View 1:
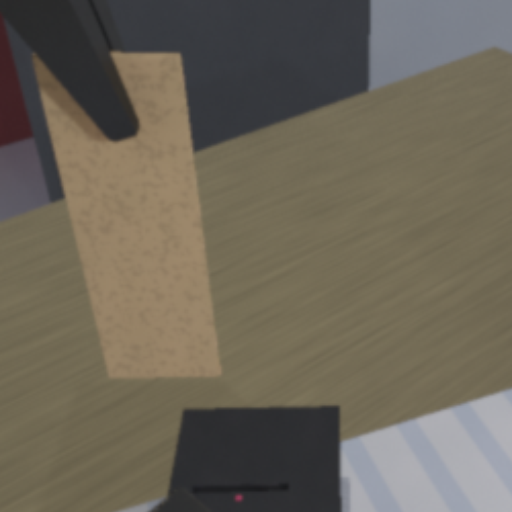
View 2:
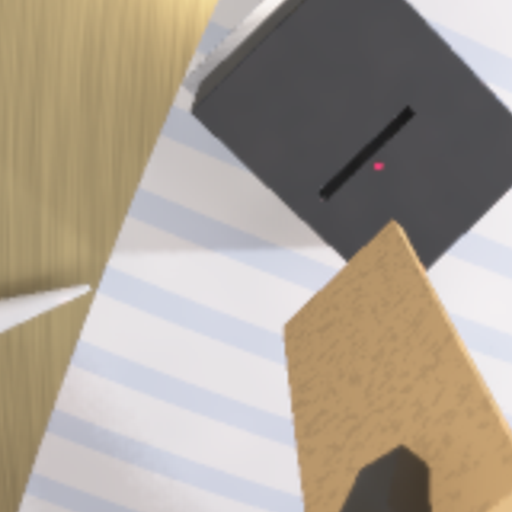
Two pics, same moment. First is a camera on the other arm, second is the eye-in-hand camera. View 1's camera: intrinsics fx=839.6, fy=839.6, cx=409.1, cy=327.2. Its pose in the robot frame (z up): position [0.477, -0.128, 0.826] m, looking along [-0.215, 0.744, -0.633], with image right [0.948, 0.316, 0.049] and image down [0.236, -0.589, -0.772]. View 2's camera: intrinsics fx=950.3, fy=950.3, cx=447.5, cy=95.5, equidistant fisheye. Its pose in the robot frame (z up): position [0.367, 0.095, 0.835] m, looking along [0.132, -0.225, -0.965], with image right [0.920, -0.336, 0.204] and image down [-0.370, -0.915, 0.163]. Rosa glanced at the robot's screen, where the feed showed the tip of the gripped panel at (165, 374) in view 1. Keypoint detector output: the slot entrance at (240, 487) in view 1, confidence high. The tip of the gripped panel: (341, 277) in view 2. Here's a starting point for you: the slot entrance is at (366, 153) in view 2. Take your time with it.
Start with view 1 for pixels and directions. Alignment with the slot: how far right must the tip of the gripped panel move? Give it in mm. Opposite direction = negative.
17.4
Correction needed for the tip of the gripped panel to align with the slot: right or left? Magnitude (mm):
right, 17.4 mm
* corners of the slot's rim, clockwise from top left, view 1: (192, 485), (288, 483), (287, 490), (191, 492)
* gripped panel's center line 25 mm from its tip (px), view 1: (153, 308)
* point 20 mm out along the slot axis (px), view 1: (235, 447)
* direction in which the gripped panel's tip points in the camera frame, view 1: [-0.05, 0.77, 0.63]
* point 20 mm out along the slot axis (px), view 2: (376, 172)
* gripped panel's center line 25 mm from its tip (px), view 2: (355, 325)
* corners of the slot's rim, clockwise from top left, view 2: (317, 193), (407, 105), (415, 113), (325, 201)
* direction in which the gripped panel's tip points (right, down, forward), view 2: [-0.20, -0.16, 0.97]
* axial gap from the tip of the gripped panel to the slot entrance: 53.8 mm
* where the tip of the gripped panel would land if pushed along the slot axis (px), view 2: (320, 204)
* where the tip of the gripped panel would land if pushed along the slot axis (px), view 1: (187, 492)
